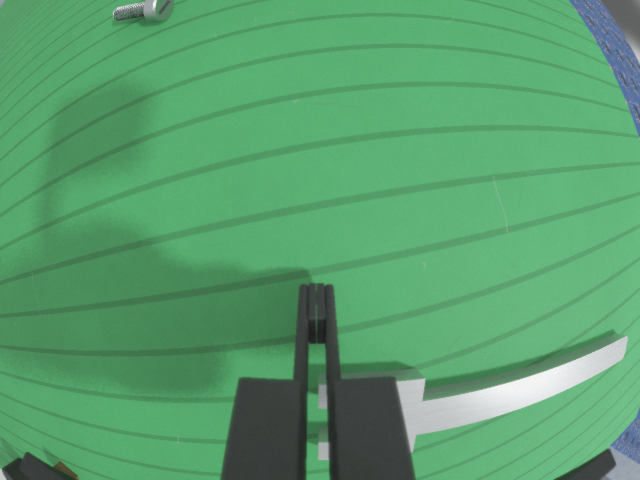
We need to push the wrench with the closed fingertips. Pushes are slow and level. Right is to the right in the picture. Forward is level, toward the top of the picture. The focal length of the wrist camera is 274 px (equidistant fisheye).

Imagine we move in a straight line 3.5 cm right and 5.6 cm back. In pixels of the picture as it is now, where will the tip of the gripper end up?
[401, 424]

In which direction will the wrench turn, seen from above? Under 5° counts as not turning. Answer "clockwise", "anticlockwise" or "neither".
anticlockwise

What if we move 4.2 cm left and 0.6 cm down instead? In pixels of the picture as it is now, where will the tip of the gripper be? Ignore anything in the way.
[208, 291]
